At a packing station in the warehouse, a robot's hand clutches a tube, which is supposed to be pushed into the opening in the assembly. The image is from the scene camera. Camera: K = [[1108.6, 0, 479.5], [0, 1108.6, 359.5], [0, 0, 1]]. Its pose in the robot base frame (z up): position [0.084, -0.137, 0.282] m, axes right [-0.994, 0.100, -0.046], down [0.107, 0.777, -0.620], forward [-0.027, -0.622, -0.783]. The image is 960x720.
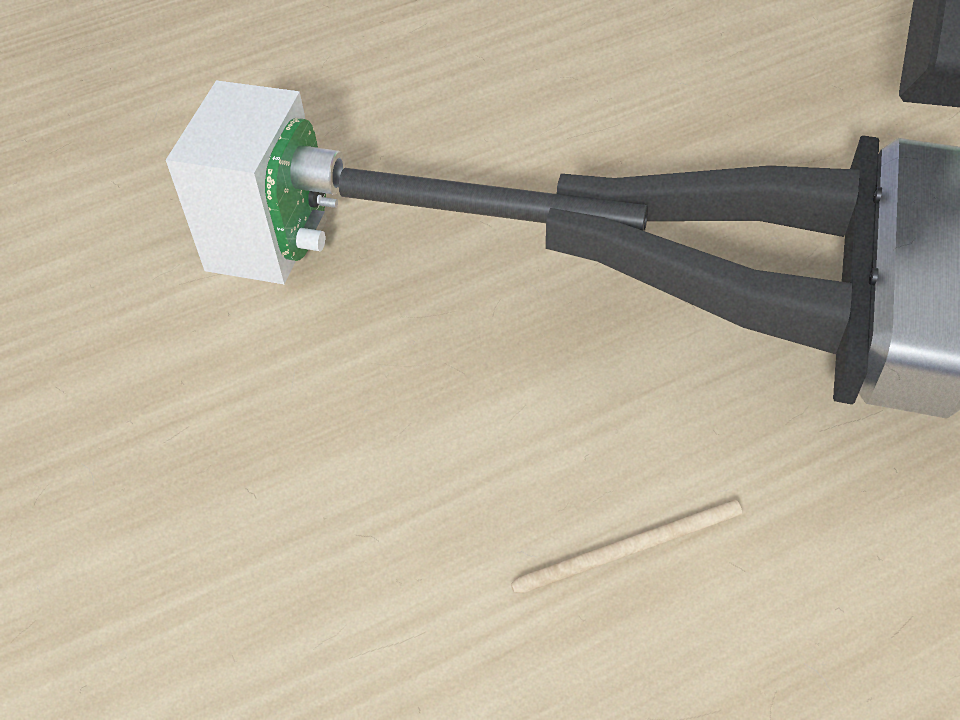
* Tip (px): (344, 182)
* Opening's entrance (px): (337, 172)
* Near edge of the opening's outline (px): (332, 172)
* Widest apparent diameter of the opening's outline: 30 px
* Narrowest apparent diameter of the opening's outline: 10 px
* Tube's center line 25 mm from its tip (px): (416, 191)
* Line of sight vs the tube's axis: 69°
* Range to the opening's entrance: 37.5 cm
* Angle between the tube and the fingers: 3°
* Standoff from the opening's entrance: 3.4 mm
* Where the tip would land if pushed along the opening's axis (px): (334, 180)
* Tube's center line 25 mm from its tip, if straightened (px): (416, 193)

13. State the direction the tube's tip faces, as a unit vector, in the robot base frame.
[0.94, -0.35, -0.03]

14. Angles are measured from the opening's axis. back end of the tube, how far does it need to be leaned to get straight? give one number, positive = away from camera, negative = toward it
+2°

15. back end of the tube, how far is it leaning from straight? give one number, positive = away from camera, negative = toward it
-2°

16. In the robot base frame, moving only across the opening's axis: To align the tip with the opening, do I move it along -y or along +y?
-y

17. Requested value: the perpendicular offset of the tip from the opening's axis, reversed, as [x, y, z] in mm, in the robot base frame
[-1.2, -3.3, 0.4]

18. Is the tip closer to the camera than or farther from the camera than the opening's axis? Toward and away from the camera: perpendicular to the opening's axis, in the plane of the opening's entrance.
Closer

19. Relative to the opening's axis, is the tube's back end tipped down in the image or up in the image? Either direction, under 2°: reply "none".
none

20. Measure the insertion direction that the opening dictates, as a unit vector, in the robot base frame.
[0.94, -0.35, 0.00]

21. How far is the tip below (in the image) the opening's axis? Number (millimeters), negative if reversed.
2.7

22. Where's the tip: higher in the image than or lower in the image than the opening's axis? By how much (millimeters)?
2.7 mm lower
